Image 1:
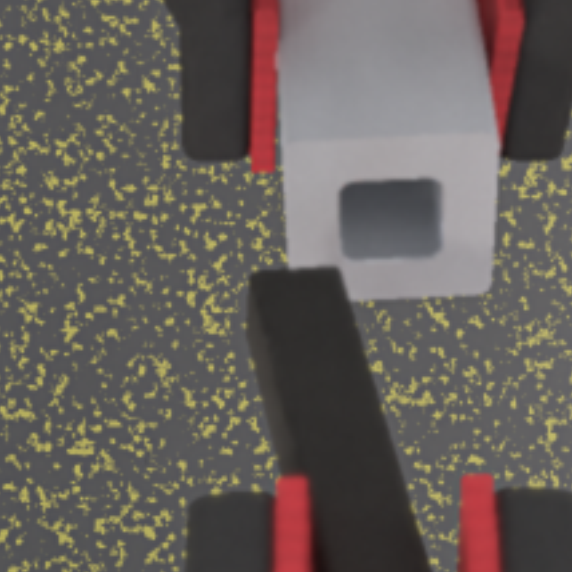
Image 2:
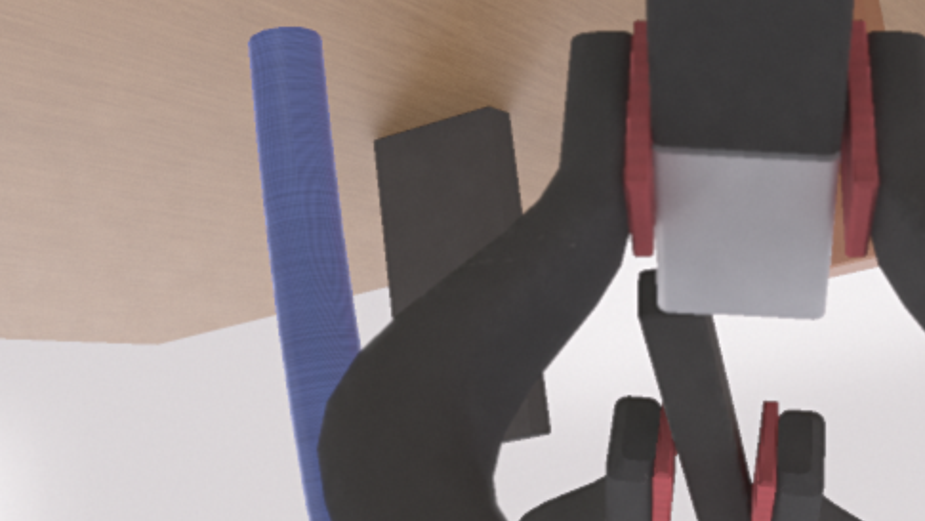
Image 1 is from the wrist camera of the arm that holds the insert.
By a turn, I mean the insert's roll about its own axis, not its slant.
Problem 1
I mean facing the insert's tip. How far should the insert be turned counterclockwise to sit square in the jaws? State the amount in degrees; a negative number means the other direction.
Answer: -6
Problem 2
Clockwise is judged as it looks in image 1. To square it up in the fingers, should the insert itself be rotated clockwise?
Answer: No
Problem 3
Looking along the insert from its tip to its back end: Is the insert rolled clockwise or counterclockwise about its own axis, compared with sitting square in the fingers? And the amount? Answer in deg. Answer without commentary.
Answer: Counterclockwise, 6°
